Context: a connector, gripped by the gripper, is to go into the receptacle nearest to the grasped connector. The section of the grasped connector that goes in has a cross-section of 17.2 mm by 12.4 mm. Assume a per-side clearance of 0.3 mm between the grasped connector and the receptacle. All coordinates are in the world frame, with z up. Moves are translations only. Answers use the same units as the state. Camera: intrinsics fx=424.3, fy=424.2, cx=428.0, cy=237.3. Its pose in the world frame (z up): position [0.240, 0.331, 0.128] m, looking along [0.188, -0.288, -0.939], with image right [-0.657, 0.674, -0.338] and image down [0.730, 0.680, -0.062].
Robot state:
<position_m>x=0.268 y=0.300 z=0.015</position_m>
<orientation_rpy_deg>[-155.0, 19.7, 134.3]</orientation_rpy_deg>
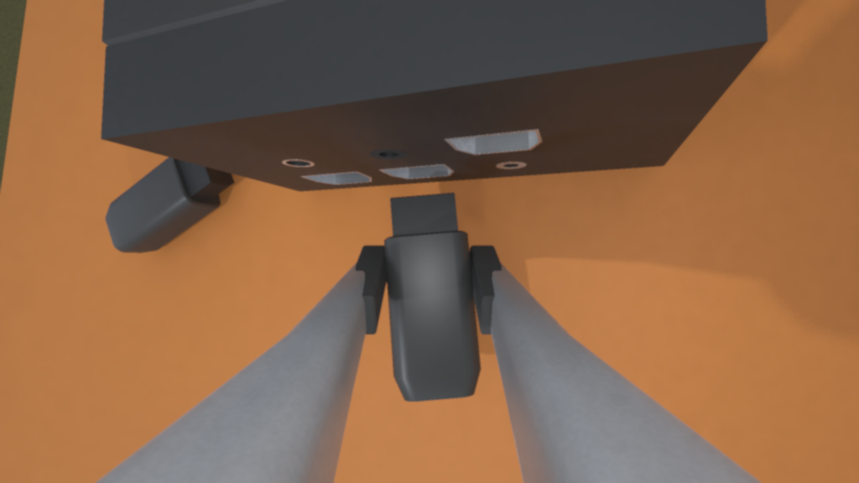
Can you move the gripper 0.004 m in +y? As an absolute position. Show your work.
Now at x=0.268 y=0.300 z=0.015
Move by x=0.000 y=0.004 z=0.000
x: 0.268 + 0.000 = 0.268
y: 0.300 + 0.004 = 0.304
z: 0.015 + 0.000 = 0.015
Answer: x=0.268 y=0.304 z=0.015
